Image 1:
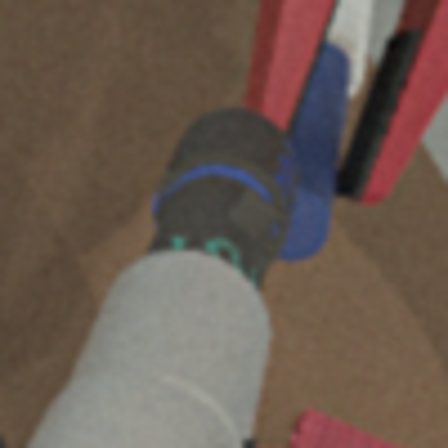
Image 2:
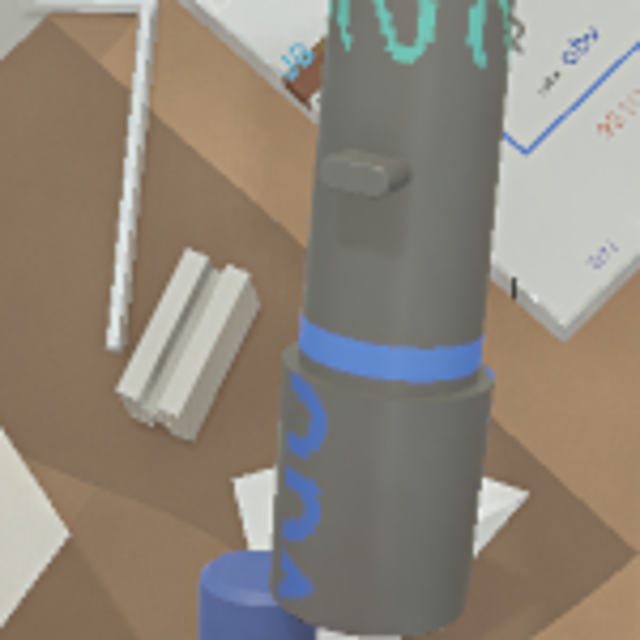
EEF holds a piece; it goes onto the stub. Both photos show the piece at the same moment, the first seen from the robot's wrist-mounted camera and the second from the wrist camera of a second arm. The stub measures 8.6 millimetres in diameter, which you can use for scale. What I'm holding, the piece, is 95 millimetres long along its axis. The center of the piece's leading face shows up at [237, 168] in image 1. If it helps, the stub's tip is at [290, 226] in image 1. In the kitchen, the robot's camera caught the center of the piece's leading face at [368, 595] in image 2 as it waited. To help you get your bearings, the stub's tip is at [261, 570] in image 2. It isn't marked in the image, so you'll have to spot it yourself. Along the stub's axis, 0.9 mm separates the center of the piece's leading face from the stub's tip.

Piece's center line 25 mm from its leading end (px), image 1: [210, 252]
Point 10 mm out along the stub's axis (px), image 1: [283, 260]
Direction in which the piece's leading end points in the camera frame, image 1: [-0.01, -0.50, 0.87]
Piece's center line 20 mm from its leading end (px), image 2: [395, 302]
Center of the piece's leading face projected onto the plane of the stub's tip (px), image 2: [367, 607]
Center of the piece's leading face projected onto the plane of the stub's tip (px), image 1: [237, 165]
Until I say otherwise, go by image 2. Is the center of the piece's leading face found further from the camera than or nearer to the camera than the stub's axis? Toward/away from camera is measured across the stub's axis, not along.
Nearer
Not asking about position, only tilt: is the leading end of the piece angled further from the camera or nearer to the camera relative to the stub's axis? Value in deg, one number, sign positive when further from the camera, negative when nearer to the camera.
+0.1
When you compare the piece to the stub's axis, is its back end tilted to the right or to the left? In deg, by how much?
0.0°
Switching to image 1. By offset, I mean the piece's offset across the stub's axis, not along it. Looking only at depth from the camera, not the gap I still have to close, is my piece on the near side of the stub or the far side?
It's on the near side.
